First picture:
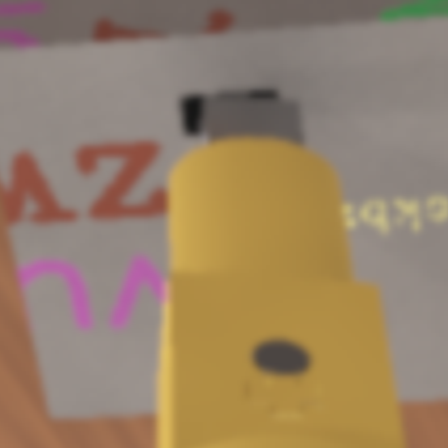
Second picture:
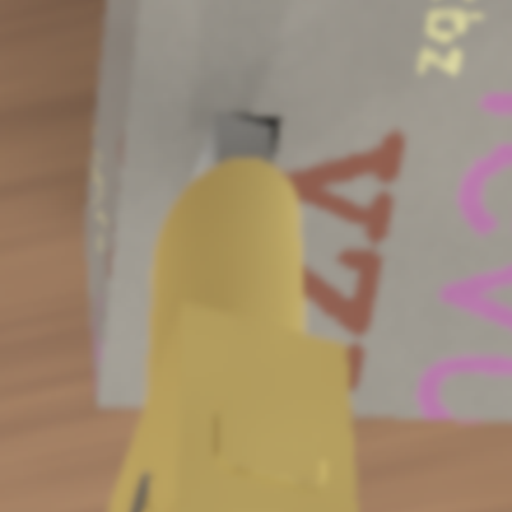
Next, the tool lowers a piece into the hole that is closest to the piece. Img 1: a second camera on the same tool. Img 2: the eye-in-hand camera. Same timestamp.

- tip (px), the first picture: [249, 116]
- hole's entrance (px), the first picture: [230, 112]
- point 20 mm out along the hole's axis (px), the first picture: [224, 269]
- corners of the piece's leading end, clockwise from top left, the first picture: [204, 93], [299, 99], [293, 138], [200, 132]
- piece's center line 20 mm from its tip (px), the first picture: [260, 255]
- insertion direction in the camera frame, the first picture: [0.05, -0.67, 0.74]
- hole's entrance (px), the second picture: [241, 167]
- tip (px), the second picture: [226, 166]
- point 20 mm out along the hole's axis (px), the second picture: [270, 352]
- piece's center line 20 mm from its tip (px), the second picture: [225, 335]
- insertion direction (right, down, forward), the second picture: [-0.02, -0.62, 0.78]
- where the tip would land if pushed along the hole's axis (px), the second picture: [223, 144]
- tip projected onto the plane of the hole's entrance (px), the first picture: [249, 97]
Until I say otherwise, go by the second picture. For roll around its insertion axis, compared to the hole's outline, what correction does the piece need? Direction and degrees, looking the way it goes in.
Counterclockwise 11.0°
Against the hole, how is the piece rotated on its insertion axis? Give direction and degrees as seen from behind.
Clockwise 11.0°
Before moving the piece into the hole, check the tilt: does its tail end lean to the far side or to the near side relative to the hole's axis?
near side
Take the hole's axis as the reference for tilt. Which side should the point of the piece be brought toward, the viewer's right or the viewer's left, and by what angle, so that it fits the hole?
The viewer's left, 4.3°
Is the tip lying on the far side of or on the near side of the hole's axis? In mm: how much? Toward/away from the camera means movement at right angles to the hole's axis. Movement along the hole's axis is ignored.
2.1 mm to the near side
